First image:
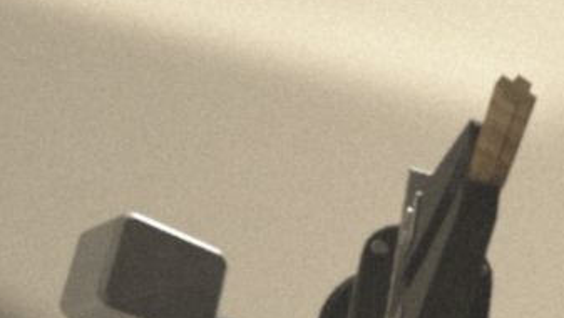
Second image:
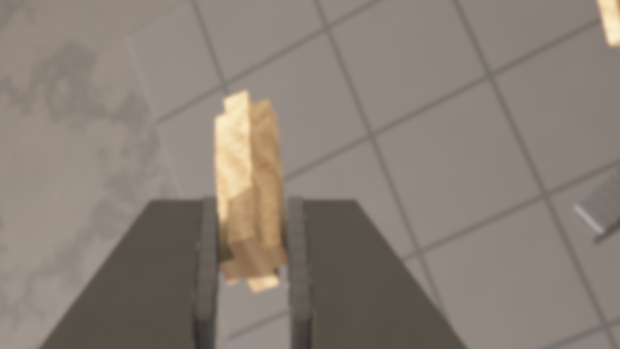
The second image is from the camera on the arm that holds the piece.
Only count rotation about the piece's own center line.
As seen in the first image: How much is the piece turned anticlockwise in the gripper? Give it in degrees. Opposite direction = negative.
-22
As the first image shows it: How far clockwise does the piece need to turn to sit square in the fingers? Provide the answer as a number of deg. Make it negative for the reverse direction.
-22
